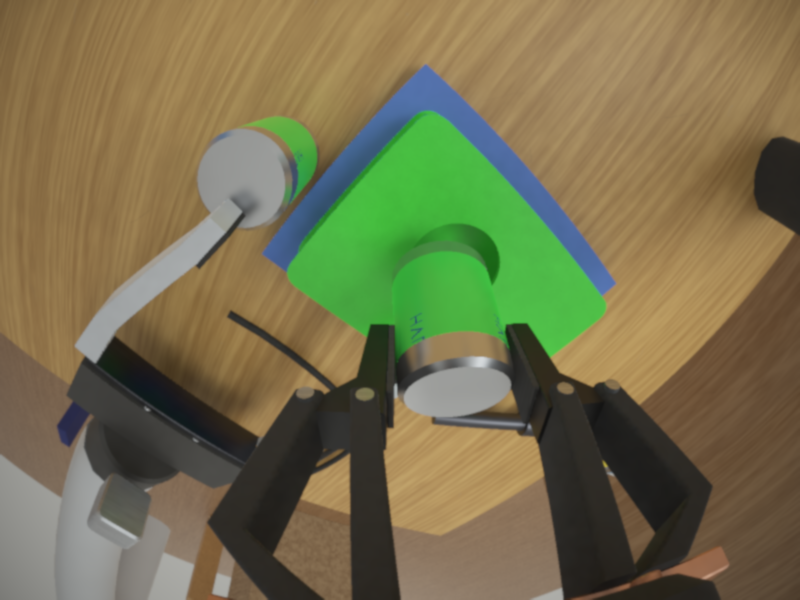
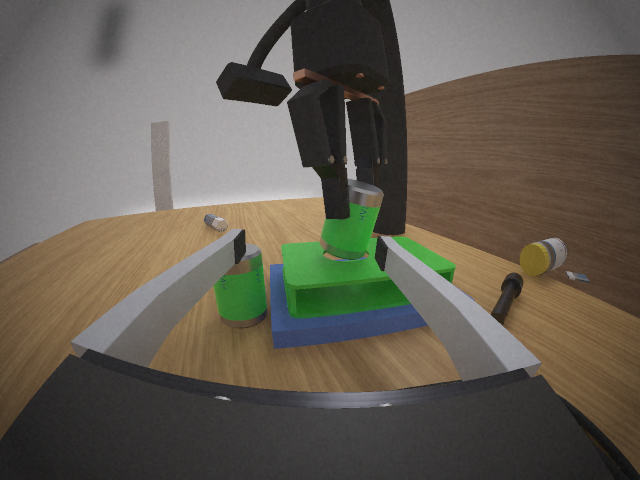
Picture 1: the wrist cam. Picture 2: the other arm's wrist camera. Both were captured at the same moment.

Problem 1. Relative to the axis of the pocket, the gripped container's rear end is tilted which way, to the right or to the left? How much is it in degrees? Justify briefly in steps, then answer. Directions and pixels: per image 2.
Leading end at (341, 249)
50 mm back along its center line: (358, 188)
If it were straight, that would be at (342, 185)
The difference has a component of 16.6 px to the right
At about 1.34 px/mm, that's 16.6 / 1.34 = 12.4 mm
Its rear end leans asin(12.4 / 50) = 14° that way, so its leading end points to the left
=> 14 deg right
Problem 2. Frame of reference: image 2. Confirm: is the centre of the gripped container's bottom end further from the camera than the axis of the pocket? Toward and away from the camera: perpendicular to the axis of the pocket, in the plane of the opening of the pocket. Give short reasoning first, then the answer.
Image 2: leading end at (341, 249), pocket at (346, 253)
Image 1: leading end at (438, 274), pocket at (454, 267)
Let g be the gap along the axis, d the offset away from image 2's camera, and s the offset to the right in image 2
s ≈ -3.6 mm
In image 2 it looks 3.2 mm out along the axis: 0.95 g + 0.32 d = 3.2
In image 1 it looks -7.0 mm across the axis (right is positive): 0.98 d + 0.22 s = -7.0
Solving: g = 5.5 mm, d = -6.3 mm
=> no
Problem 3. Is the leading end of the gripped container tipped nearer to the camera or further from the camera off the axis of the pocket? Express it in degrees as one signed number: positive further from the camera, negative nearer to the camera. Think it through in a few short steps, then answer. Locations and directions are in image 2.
If it were straight, the gripped container would be seen about 72° from end-on
It's seen about 66° from end-on
Its rear end leans 72 - 66 = 6° nearer to the camera, so its leading end points further from the camera
=> 6
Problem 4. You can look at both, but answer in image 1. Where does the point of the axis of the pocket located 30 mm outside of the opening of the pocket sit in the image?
(466, 307)
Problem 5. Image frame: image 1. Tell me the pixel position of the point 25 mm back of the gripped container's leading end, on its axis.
(446, 323)
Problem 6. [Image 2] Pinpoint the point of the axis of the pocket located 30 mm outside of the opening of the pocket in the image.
(346, 217)
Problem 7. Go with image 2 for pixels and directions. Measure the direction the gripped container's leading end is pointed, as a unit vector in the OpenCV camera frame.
[-0.22, 0.89, 0.39]
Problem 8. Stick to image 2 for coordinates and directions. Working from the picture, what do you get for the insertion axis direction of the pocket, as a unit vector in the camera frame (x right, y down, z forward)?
[0.01, 0.96, 0.27]
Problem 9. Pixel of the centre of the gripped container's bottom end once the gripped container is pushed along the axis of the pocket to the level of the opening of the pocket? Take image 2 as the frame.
(341, 255)
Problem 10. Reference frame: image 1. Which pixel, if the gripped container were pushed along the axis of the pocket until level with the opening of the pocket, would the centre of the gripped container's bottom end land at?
(437, 267)
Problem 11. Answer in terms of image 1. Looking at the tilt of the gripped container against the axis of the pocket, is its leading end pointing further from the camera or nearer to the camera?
nearer
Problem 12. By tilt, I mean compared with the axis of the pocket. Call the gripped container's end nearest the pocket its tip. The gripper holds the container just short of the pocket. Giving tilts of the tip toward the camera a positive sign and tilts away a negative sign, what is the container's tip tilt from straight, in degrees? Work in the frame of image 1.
+15°
